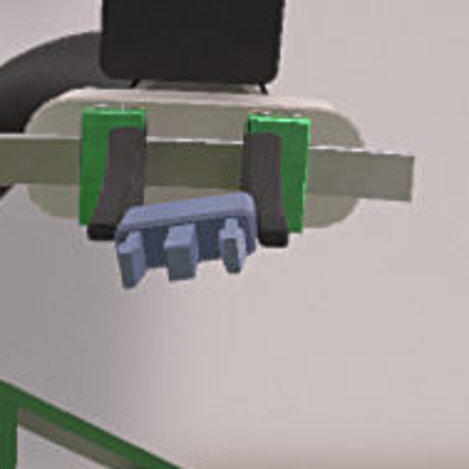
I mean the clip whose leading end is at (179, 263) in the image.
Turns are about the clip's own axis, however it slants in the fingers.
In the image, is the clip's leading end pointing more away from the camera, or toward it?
toward

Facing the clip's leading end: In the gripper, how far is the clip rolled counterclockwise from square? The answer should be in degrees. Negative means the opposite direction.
11

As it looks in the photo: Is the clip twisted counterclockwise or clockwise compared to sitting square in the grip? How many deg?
11 deg counterclockwise

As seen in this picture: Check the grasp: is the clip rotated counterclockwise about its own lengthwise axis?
yes
